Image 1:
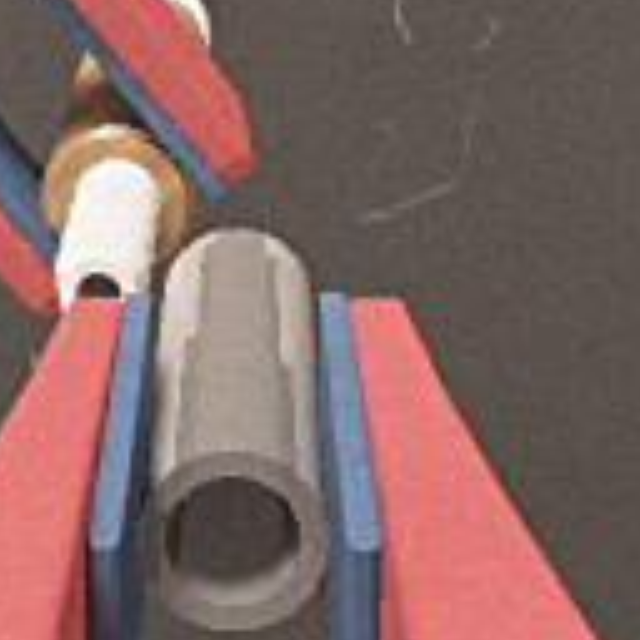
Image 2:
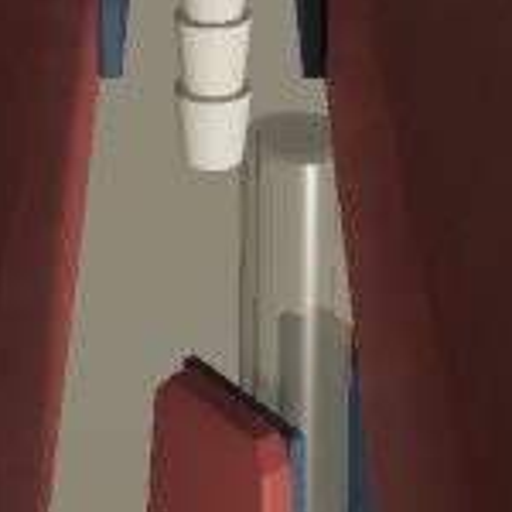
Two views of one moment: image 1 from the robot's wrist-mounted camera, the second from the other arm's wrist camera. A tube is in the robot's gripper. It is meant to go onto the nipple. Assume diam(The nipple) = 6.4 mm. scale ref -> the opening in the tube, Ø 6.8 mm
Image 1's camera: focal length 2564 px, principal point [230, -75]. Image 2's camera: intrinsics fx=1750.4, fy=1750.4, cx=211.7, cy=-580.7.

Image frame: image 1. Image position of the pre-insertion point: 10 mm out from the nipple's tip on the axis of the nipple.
[89, 342]
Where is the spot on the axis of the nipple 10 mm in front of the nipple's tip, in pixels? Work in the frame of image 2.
[212, 274]
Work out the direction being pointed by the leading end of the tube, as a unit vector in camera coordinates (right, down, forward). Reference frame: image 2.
[0.01, -1.00, -0.06]
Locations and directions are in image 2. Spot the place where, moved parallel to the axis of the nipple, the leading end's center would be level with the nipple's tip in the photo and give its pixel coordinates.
[297, 124]
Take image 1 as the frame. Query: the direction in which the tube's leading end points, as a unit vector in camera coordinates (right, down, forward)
[0.01, -0.16, 0.99]
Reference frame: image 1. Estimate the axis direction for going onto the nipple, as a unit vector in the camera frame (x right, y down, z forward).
[0.01, -0.14, 0.99]
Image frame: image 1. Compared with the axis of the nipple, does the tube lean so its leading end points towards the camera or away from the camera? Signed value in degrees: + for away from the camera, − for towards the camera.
-1
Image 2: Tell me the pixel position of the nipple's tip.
[212, 155]
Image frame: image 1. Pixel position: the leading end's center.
[237, 298]
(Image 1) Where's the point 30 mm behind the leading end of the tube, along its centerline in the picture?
[234, 468]
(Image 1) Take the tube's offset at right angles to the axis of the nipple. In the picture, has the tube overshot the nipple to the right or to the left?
It has overshot to the right.
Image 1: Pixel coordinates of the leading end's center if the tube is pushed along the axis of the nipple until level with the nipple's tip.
[237, 294]
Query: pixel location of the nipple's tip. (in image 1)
[98, 295]
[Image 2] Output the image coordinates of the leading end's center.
[297, 135]
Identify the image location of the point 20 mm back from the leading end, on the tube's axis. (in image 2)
[293, 362]
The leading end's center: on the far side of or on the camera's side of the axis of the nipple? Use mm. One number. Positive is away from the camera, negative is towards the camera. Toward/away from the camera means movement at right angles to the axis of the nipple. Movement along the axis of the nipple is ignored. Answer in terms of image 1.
-1
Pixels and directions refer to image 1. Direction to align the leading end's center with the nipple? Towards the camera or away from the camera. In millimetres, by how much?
away, 1 mm
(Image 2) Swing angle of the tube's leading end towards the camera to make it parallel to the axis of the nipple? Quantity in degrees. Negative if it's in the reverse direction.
-1
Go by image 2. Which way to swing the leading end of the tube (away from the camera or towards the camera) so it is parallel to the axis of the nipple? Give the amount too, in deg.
away, 1°
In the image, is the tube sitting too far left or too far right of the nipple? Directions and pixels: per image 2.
Right
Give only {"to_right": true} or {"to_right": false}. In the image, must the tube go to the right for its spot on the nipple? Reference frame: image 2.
{"to_right": false}
